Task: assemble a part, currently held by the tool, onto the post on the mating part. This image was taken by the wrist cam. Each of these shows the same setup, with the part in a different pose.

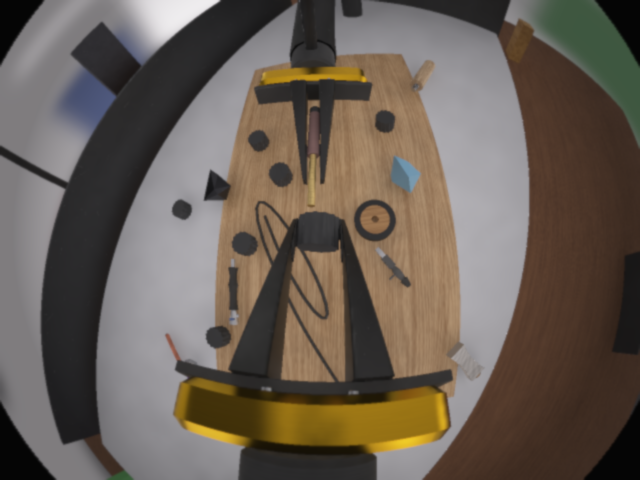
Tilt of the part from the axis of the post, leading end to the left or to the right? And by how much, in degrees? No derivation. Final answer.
3° right
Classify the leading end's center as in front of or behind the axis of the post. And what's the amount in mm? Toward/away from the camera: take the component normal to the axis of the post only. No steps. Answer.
2.3 mm behind
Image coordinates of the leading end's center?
[319, 218]
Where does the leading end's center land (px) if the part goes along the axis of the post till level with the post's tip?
[319, 207]

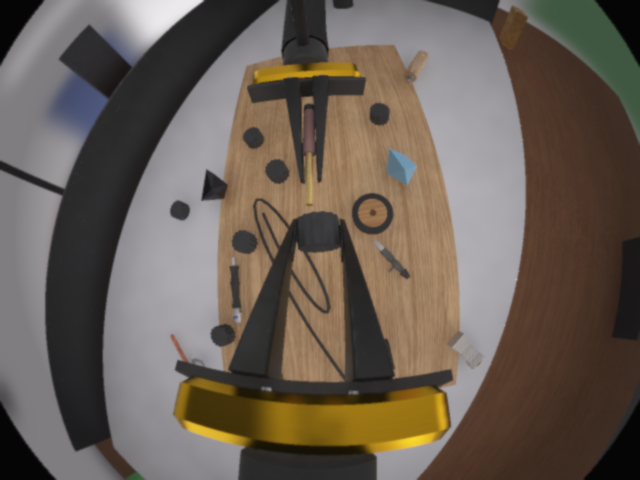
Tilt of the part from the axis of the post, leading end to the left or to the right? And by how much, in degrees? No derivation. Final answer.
3° left
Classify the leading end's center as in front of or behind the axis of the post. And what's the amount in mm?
0.4 mm behind
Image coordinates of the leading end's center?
[317, 218]
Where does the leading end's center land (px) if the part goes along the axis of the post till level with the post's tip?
[317, 204]

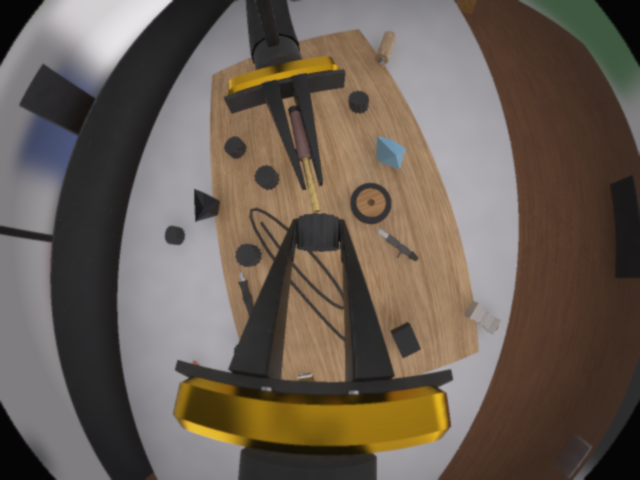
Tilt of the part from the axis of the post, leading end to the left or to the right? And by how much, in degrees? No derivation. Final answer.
13° right
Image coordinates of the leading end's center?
[318, 219]
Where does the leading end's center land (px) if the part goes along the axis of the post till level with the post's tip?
[317, 211]

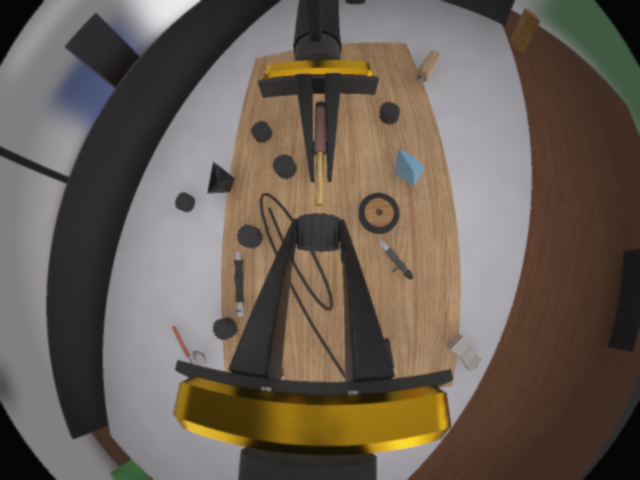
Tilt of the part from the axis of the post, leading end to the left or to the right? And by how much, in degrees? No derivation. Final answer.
0°
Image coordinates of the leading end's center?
[318, 219]
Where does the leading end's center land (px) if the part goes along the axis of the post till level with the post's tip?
[319, 204]

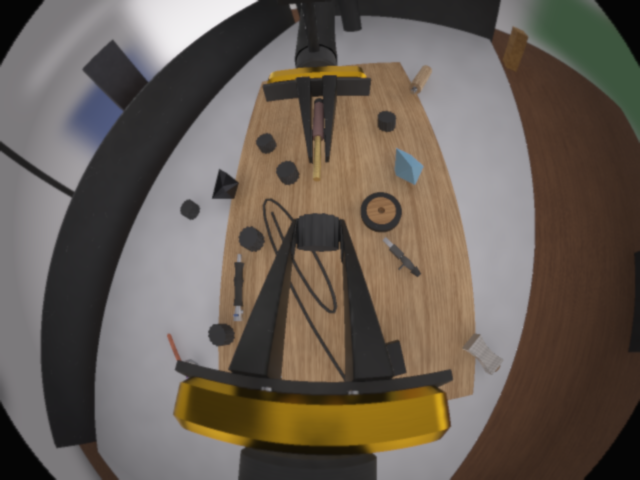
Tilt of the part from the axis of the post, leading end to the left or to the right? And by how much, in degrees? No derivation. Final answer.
0°
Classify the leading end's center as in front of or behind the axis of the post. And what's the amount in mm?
8.6 mm behind
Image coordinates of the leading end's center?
[318, 219]
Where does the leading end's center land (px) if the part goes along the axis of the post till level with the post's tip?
[319, 185]

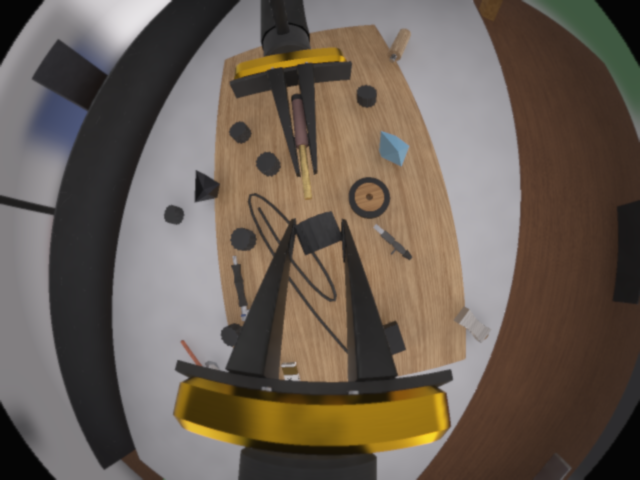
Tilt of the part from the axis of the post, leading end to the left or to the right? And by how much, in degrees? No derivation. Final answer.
15° left
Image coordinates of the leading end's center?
[312, 219]
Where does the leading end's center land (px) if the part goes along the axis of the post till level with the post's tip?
[310, 200]

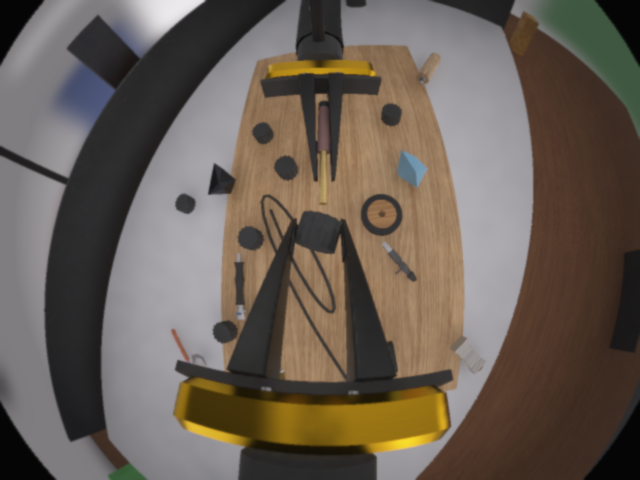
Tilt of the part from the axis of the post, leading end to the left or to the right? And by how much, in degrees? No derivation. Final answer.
16° right
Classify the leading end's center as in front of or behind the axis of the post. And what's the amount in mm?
3.6 mm behind
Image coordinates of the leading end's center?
[322, 219]
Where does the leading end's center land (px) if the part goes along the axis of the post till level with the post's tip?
[322, 205]

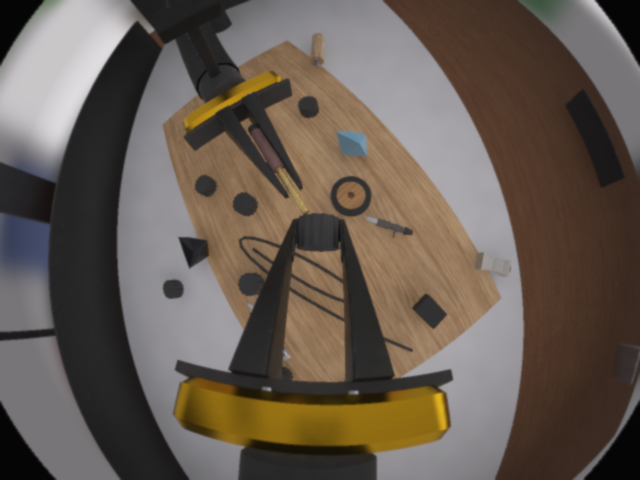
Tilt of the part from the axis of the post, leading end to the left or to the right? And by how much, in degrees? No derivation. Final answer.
32° right
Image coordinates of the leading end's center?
[318, 219]
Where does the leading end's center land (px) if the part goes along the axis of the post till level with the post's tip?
[312, 209]
